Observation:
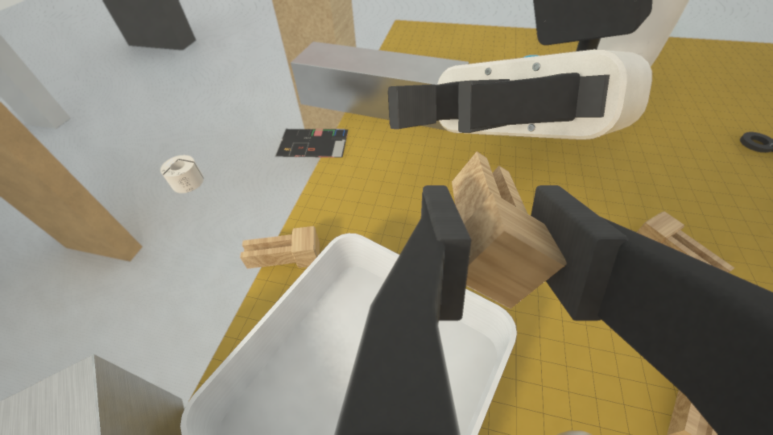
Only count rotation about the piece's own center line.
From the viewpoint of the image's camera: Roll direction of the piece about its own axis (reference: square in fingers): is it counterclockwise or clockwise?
Clockwise

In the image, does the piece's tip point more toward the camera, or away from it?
Away

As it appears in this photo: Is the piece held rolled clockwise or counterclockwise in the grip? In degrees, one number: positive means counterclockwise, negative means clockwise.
-31
